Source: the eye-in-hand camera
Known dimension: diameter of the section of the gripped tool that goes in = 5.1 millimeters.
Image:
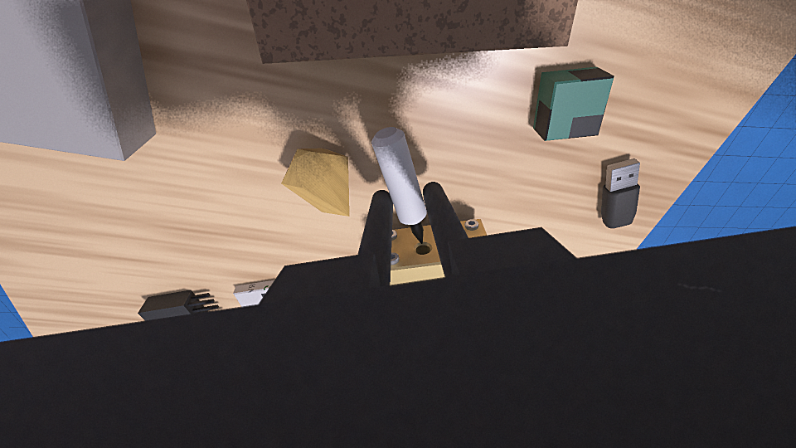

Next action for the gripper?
Tilt the gripped tool's tail end 9° right, pivoting on its tip. Move the gripped tool 1.6 mm to the near side. Then push it straight in.
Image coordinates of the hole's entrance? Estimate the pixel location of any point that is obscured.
(422, 248)
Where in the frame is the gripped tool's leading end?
(421, 243)
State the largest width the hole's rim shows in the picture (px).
14
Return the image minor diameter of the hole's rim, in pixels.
10
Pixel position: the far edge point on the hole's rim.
(422, 243)
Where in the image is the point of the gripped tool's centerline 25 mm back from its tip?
(407, 198)
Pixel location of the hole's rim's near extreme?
(423, 253)
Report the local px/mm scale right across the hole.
2.3
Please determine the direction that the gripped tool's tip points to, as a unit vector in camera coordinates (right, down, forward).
[0.27, 0.74, 0.61]
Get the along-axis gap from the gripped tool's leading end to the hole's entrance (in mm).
1.5
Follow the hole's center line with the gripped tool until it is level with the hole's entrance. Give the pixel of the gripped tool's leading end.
(422, 245)
